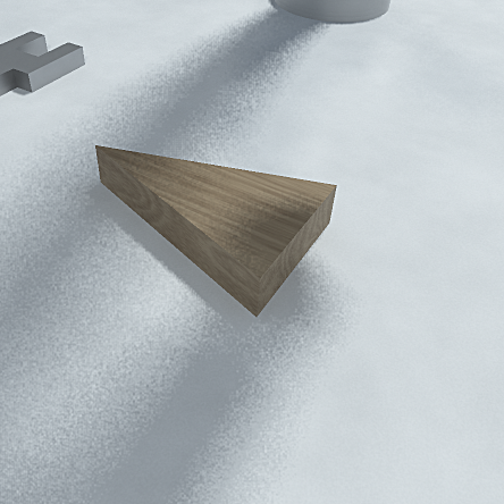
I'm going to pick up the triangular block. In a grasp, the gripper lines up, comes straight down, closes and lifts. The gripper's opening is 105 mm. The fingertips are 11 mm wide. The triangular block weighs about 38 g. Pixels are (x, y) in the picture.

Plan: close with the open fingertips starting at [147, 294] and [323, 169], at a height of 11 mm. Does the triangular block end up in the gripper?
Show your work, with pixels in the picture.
Way in: clear.
The fingers overlap it by 9 mm from their tips.
Width at the pads: 52 mm
Once gripped, the pads press on it about 20° from head-on.
Weight: about 38 g
Center of mass: [224, 216], 11 mm horizontally from the middle of where it's gripped
The pads can hold that.
Answer: Yes.
